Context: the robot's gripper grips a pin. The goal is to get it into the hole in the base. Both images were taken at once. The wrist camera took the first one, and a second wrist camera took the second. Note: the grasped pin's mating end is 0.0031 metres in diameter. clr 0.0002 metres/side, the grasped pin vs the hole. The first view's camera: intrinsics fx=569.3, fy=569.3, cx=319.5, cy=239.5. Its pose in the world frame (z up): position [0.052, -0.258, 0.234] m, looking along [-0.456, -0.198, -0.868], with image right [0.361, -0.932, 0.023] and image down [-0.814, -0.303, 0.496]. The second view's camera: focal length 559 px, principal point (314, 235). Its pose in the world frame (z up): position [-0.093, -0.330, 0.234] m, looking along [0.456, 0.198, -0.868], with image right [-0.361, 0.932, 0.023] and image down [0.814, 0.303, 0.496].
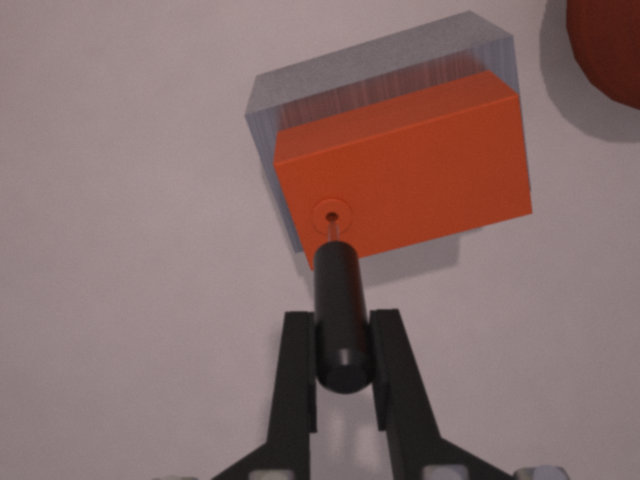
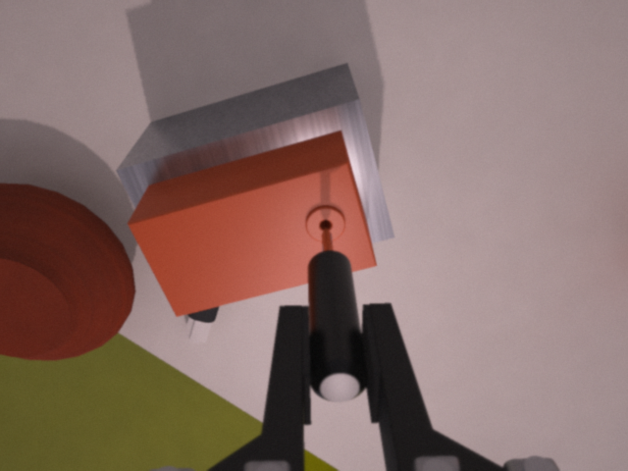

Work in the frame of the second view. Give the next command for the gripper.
It's lined up and straight, so push it straight in.
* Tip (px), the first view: (332, 219)
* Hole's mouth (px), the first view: (332, 218)
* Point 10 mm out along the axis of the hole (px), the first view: (333, 234)
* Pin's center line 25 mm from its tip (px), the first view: (336, 264)
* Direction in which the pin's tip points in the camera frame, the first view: [-0.02, -0.50, 0.87]
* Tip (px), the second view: (325, 227)
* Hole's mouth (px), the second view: (325, 225)
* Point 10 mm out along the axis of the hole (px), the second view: (327, 242)
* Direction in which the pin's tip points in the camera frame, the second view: [-0.02, -0.50, 0.87]
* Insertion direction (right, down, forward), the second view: [-0.02, -0.50, 0.87]
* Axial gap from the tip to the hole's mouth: 1.1 mm
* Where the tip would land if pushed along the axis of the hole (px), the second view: (325, 226)
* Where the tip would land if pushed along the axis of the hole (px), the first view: (331, 217)
